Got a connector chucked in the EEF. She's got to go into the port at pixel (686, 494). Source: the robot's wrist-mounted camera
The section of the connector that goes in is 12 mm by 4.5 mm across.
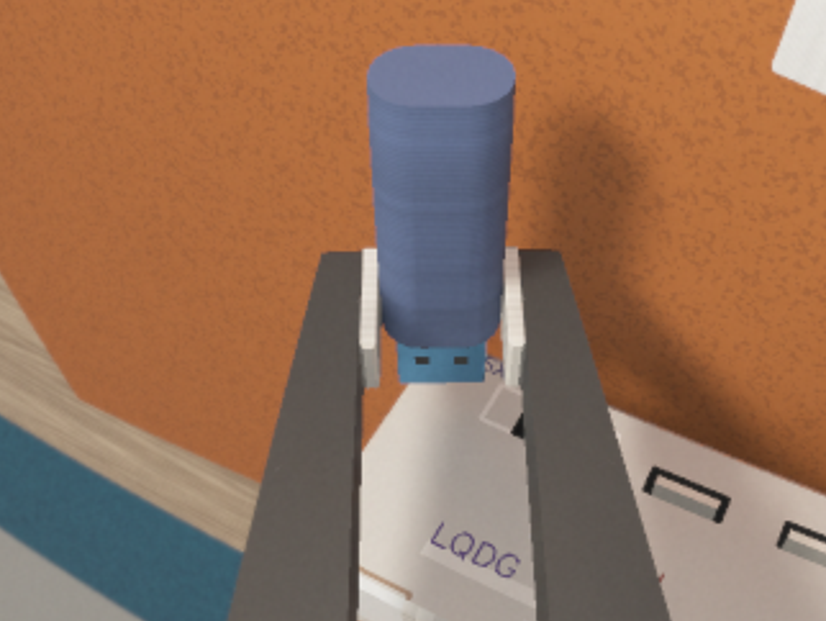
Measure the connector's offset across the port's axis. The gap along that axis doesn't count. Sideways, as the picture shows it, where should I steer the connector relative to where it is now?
Further right
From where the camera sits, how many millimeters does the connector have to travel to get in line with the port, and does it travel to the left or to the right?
37.0 mm, to the right
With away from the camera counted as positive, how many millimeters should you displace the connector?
-9.3 mm
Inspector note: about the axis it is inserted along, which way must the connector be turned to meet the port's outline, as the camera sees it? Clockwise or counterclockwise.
clockwise
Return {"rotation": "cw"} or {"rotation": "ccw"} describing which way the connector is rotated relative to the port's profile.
{"rotation": "ccw"}
